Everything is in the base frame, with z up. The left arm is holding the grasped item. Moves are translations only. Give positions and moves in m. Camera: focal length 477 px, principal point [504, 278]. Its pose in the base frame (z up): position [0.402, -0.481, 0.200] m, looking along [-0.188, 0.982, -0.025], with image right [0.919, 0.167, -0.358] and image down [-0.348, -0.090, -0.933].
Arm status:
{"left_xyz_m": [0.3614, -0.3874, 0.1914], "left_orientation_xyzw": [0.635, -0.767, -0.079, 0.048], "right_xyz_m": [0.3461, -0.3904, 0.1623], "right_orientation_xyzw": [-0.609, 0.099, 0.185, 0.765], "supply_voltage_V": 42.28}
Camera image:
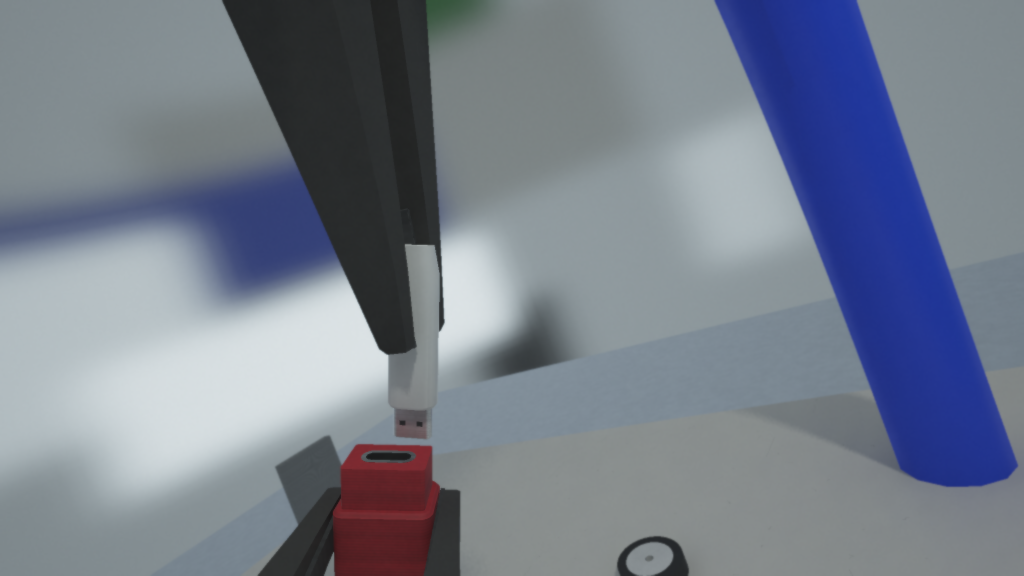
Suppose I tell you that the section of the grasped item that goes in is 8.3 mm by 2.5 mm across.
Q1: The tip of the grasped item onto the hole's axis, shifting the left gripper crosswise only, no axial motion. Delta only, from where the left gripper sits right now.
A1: [-0.0015, -0.0090, 0.0004]
